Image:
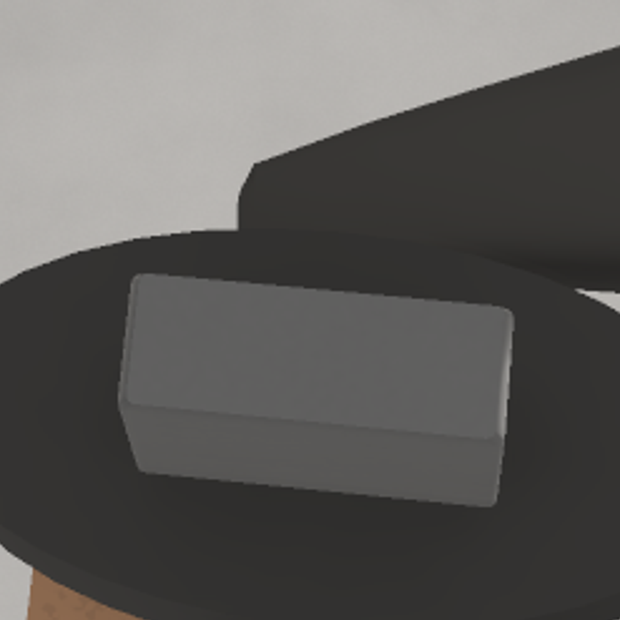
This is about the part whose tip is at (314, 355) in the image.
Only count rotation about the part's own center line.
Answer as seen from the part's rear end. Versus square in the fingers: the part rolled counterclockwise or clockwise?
counterclockwise
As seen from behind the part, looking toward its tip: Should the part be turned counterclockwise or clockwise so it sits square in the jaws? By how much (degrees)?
4° clockwise
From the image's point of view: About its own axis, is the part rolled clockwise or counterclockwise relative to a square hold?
clockwise
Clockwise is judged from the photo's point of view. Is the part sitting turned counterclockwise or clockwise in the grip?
clockwise
